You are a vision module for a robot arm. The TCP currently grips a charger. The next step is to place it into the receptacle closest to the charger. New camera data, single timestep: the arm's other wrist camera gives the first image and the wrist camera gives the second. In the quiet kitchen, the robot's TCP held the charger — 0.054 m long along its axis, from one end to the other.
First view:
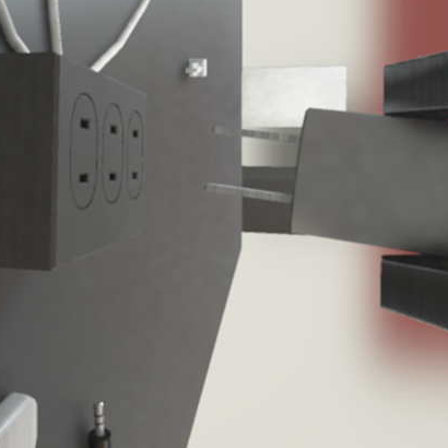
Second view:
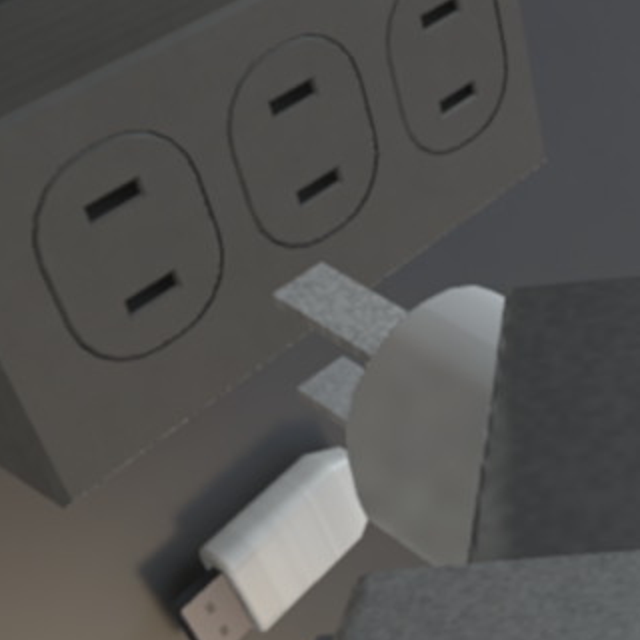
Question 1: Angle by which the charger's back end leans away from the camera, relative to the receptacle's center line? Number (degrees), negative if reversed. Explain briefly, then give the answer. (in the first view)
If it were straight, the charger would be seen about 83° from end-on
It's seen about 81° from end-on
Its back end leans 83 - 81 = 2° toward the camera, so its tip points away from the camera
So: -2
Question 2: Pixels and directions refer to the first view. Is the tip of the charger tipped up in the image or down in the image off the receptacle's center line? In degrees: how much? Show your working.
Tip at (211, 158)
30 mm back along its center line: (356, 177)
If it were straight, that would be at (356, 160)
The difference has a component of 16.3 px down in the image
At about 4.83 px/mm, that's 16.3 / 4.83 = 3.4 mm
Its back end leans asin(3.4 / 30) = 7° that way, so its tip points up in the image
So: up, 7 degrees
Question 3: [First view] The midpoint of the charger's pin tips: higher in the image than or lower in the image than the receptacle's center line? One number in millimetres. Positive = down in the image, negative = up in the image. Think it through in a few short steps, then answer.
Tip at (211, 158), receptacle at (84, 151)
Gap along the axis ≈ 29.1 mm
Pushed straight in, it lands at (84, 155)
Its miss has a component of 4.4 px down in the image
Scale that way ≈ 4.3 px/mm
Offset = 4.4 / 4.3 = 1.0 mm
So: 1.0
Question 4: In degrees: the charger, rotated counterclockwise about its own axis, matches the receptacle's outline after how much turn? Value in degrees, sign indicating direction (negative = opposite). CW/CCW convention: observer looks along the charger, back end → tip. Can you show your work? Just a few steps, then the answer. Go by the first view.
Across its tip, its midline runs from (206, 190) to (215, 126)
Matched to the receptacle, that would run from (206, 190) to (215, 126)
So it's rolled about 0°
So: 0
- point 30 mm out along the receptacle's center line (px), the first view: (215, 153)
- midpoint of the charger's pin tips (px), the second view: (308, 330)
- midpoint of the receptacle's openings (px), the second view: (134, 248)
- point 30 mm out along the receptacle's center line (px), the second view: (309, 326)
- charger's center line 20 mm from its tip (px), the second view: (445, 416)
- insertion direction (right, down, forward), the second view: [-0.79, -0.30, 0.54]
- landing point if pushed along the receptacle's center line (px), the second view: (139, 255)
